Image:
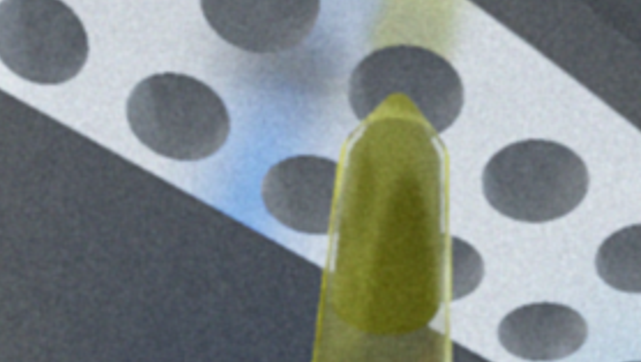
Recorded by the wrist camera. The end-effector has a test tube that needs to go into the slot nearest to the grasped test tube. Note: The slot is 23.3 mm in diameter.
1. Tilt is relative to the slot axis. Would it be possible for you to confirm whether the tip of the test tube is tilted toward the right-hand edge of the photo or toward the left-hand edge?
It is tilted toward the left-hand edge.
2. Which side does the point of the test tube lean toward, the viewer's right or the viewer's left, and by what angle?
The viewer's left, 2.7°
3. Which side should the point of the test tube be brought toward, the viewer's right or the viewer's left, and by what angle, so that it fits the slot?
The viewer's right, 2.7°
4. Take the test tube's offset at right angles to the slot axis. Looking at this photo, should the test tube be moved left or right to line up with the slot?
It should be moved right.
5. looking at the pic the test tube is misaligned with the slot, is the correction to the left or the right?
to the right
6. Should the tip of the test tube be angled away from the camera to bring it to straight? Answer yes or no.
yes
